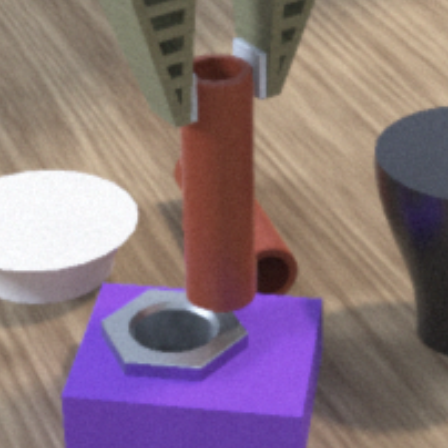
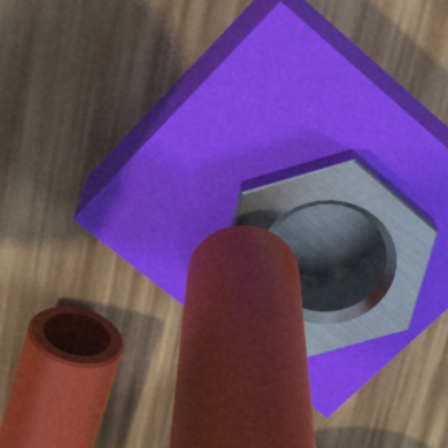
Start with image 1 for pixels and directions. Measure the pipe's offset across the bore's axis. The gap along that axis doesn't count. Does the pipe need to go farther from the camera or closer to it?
Closer to the camera, by 8 mm.

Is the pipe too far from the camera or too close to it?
Too far from the camera, by 8 mm.

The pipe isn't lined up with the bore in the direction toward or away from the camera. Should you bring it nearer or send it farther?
Nearer

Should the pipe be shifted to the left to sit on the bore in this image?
Yes

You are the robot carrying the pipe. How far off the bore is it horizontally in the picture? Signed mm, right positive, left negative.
+15 mm
